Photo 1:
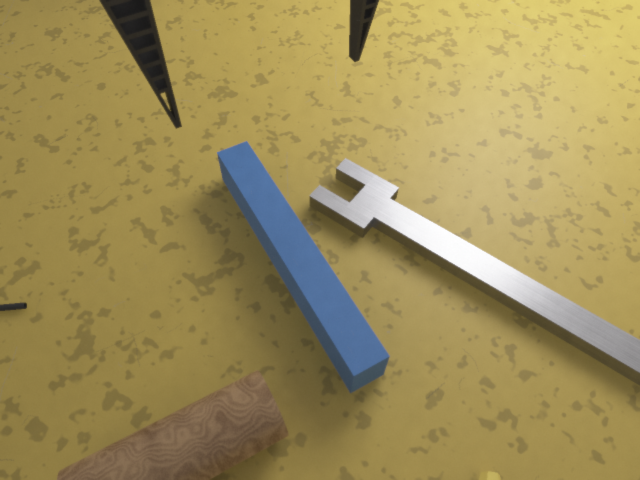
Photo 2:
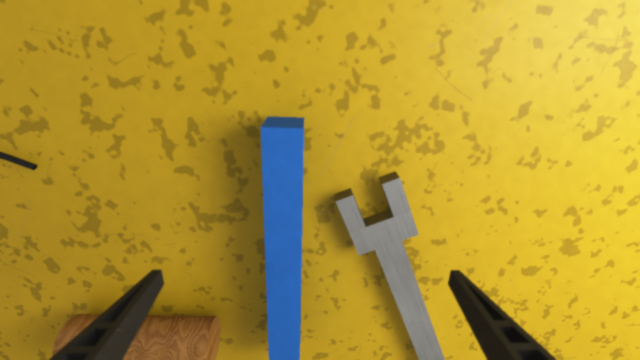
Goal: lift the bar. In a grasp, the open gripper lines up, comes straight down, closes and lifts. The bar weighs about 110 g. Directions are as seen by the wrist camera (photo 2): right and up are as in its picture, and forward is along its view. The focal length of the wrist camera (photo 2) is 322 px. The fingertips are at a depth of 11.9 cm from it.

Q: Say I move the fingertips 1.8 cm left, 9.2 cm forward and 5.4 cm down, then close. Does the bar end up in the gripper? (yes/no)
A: no
